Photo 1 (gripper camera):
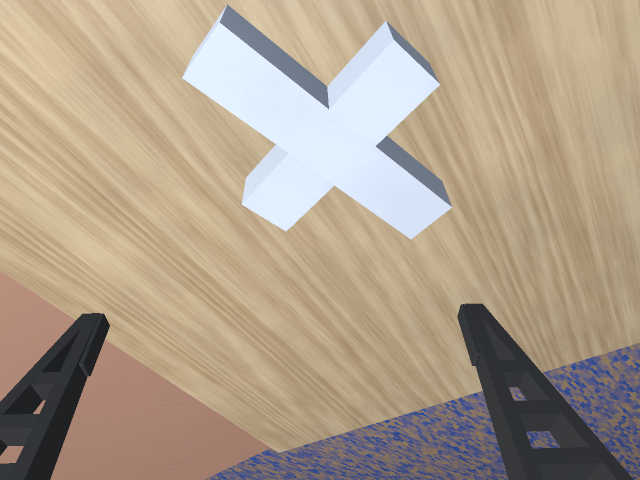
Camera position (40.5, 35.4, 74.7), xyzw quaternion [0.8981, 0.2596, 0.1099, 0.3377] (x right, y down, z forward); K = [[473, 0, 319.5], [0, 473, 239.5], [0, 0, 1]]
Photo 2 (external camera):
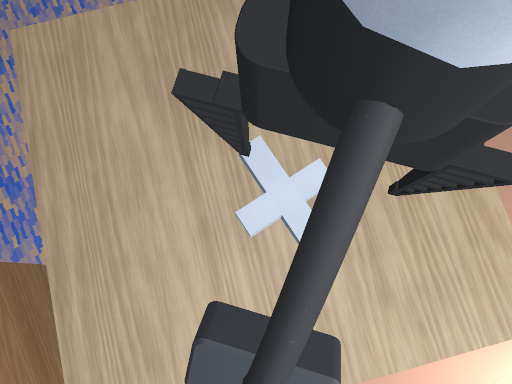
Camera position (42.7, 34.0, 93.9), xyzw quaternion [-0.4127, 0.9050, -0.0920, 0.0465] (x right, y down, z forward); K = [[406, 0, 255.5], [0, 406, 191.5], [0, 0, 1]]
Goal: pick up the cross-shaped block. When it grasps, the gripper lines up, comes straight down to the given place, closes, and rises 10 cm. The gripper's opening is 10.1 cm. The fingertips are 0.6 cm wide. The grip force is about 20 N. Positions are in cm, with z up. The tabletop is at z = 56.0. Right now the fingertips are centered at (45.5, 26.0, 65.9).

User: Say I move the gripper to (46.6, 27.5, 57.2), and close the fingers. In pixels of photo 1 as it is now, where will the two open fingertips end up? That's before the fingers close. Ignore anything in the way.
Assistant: (210, 141) and (452, 135)

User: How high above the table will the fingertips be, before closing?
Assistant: 1.2 cm

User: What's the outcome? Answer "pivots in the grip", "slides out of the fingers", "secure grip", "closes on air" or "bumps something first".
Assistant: secure grip
